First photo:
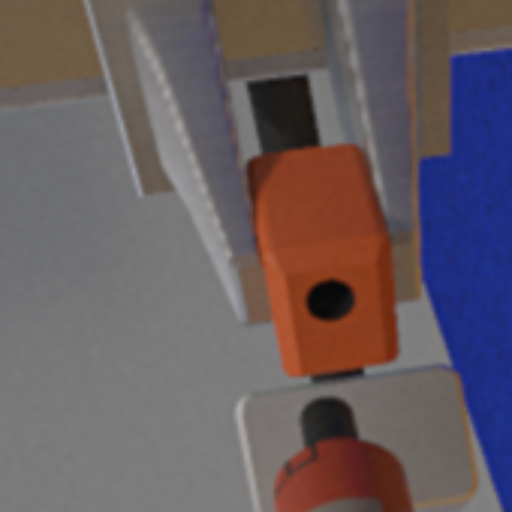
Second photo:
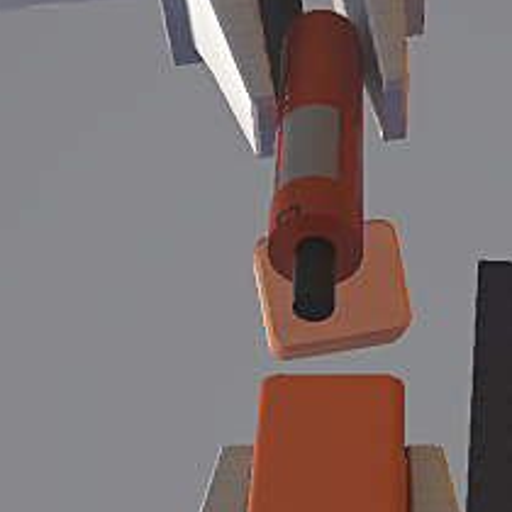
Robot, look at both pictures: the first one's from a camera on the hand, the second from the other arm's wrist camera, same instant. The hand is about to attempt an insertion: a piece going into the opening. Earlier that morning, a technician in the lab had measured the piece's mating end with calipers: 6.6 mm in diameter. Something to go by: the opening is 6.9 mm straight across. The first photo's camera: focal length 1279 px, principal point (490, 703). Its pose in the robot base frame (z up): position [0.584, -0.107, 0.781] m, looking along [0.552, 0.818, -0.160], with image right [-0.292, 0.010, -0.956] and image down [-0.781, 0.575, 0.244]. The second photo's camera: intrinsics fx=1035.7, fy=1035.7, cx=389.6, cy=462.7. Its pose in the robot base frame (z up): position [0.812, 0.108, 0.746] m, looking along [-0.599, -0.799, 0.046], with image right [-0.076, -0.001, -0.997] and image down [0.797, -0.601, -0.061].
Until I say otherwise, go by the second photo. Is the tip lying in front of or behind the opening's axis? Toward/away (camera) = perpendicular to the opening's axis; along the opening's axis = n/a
Behind
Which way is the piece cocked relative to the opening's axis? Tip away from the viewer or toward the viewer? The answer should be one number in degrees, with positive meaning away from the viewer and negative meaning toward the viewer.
0
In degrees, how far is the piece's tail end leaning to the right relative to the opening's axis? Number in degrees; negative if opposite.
-1
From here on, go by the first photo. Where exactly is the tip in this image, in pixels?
(326, 416)
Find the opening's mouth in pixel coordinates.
(330, 300)
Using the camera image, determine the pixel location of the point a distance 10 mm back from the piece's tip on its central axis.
(337, 474)
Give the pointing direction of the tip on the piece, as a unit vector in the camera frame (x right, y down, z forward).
[-0.20, -0.80, 0.57]
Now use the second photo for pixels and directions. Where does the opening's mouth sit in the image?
(332, 435)
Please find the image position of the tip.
(313, 307)
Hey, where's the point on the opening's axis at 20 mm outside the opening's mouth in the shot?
(337, 323)
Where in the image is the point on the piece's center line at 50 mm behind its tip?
(320, 110)
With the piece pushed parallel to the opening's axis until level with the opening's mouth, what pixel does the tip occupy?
(303, 462)
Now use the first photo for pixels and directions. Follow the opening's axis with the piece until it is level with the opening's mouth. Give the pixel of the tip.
(294, 268)
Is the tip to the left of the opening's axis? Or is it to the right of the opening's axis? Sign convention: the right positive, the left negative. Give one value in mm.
-3.7
